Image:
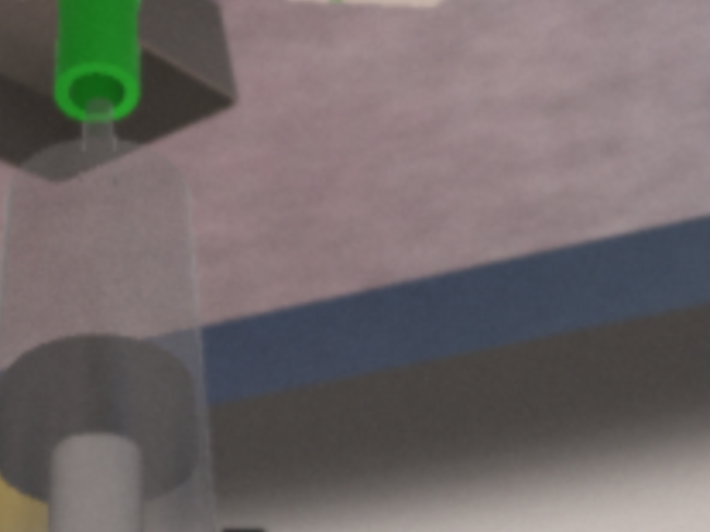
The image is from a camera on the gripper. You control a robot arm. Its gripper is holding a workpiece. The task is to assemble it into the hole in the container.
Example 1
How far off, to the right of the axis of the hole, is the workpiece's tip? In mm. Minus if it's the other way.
0.3

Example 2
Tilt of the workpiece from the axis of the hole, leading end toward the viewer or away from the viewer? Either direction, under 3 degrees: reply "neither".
neither

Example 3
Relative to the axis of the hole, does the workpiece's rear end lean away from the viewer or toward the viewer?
Toward

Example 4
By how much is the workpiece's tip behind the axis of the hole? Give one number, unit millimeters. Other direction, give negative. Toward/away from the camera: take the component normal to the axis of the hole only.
2.0

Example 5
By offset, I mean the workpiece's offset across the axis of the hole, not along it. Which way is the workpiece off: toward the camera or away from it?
Away from the camera, 2.0 mm.

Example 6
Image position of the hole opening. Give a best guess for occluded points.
[96, 93]

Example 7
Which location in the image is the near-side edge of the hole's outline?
[96, 72]

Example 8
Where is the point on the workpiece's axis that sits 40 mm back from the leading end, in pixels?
[96, 443]

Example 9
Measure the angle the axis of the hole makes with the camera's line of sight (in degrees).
45 degrees

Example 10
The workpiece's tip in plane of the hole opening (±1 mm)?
Yes

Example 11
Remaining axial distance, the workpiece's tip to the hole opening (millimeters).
0.2 mm

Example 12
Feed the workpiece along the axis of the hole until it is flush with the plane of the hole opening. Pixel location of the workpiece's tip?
[99, 105]
